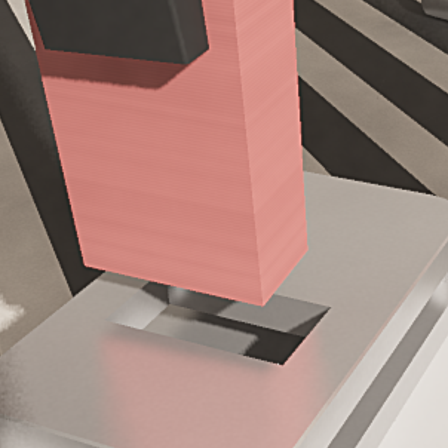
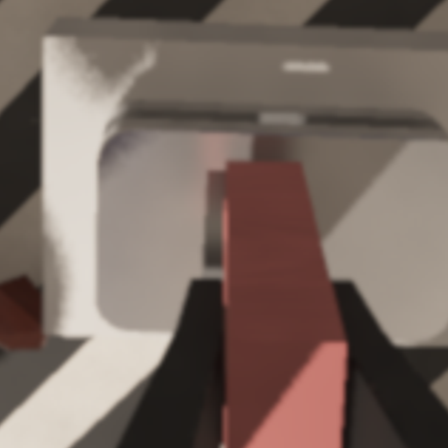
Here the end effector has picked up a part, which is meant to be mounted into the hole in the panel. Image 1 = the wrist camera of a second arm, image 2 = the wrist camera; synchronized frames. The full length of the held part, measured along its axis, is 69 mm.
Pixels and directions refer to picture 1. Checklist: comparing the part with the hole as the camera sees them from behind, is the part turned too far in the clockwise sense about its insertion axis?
No
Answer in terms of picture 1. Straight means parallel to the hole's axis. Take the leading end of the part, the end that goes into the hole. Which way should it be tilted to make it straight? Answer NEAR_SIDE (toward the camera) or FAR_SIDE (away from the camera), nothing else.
NEAR_SIDE
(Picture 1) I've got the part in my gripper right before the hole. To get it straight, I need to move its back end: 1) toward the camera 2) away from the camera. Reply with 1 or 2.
2
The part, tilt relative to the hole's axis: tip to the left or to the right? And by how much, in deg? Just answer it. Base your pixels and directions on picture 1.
0°
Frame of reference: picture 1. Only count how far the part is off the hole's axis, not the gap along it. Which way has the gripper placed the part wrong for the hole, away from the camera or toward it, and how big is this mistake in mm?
Away from the camera, 6.3 mm.
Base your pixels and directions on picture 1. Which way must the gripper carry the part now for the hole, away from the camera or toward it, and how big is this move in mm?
Toward the camera, 6.3 mm.
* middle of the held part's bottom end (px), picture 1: (197, 257)
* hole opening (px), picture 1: (219, 313)
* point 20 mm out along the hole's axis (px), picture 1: (205, 202)
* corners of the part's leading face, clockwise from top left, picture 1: (84, 265), (140, 215), (307, 250), (263, 306)
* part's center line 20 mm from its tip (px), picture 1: (181, 146)
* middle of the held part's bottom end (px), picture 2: (261, 227)
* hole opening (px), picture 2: (240, 235)
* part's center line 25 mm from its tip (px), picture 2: (267, 284)
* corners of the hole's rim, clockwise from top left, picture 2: (207, 169), (281, 172), (272, 299), (200, 296)
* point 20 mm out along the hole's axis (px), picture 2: (247, 277)
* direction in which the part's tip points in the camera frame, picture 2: [0.03, -0.28, 0.96]
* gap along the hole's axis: 7.1 mm
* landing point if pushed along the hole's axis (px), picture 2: (258, 214)
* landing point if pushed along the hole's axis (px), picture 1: (202, 294)
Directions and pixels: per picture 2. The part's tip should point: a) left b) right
a
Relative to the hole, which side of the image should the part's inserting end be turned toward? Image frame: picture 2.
Left
